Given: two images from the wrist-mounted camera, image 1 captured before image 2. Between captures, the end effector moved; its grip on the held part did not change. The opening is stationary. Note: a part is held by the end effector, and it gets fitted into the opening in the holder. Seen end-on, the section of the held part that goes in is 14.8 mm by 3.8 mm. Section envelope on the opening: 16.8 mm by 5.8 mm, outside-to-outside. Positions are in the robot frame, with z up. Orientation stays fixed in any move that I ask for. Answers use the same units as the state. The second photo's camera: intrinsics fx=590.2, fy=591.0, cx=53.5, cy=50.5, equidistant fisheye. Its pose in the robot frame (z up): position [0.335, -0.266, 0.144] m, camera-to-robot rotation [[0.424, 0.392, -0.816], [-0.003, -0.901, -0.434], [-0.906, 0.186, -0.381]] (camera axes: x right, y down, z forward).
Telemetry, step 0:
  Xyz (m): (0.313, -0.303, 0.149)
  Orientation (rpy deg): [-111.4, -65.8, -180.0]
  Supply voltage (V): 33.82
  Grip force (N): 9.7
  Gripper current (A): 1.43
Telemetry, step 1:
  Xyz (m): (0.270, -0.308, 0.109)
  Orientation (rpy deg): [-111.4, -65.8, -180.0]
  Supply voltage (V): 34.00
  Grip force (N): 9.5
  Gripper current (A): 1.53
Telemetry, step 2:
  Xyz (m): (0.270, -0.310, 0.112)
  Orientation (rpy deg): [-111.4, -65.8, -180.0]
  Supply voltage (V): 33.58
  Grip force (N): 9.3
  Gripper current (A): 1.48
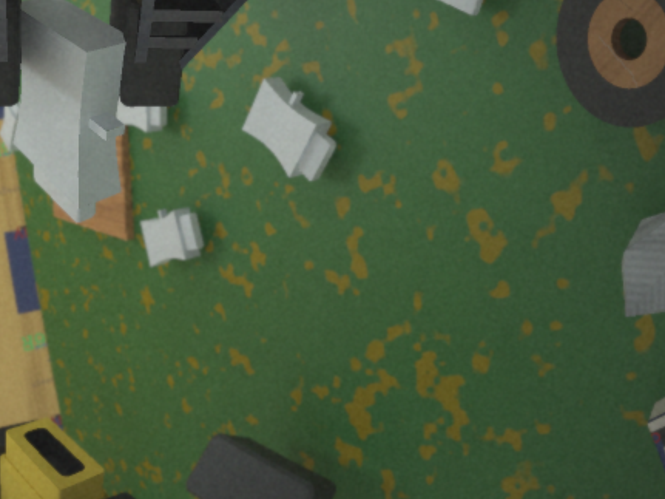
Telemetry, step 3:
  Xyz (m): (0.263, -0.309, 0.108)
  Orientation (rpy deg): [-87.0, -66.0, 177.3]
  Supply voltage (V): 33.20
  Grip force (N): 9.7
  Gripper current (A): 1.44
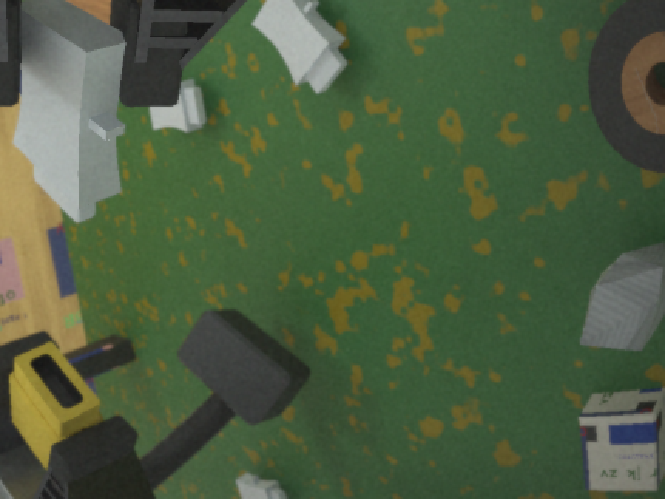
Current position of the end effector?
(0.263, -0.309, 0.108)

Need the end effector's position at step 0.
(0.313, -0.303, 0.149)
